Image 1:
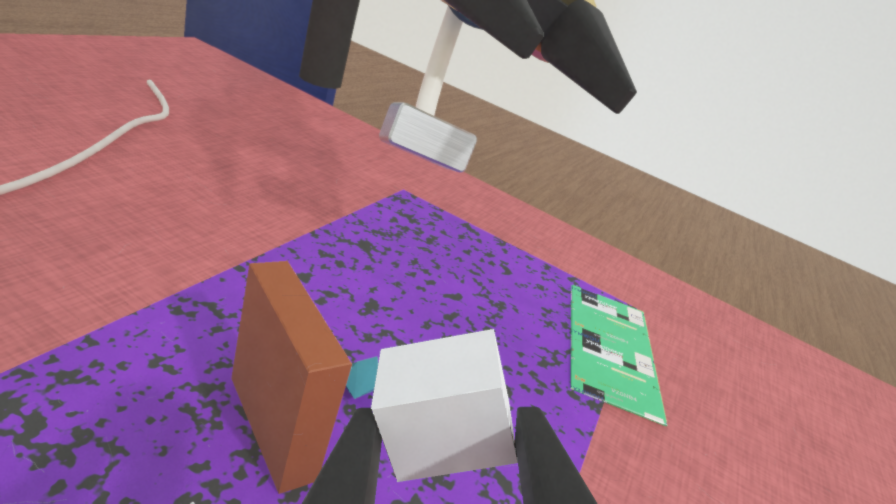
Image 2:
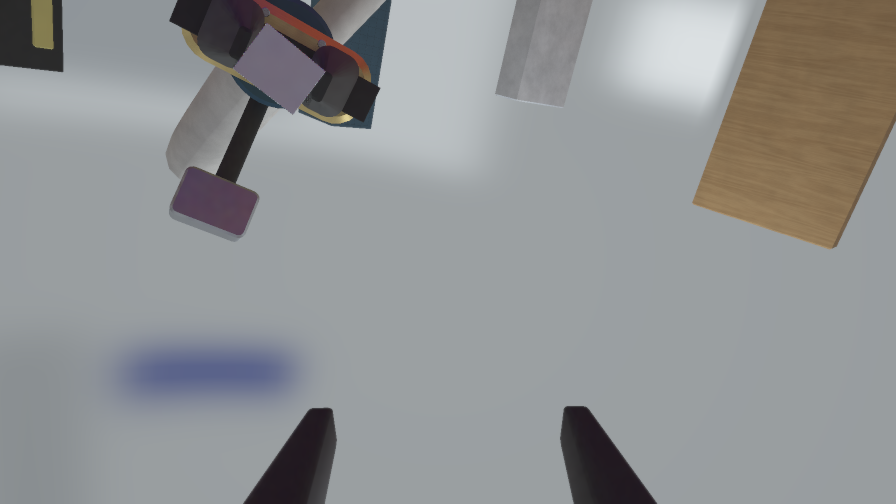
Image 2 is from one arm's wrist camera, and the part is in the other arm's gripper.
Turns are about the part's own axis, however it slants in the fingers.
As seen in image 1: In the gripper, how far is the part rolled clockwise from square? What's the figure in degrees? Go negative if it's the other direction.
-12
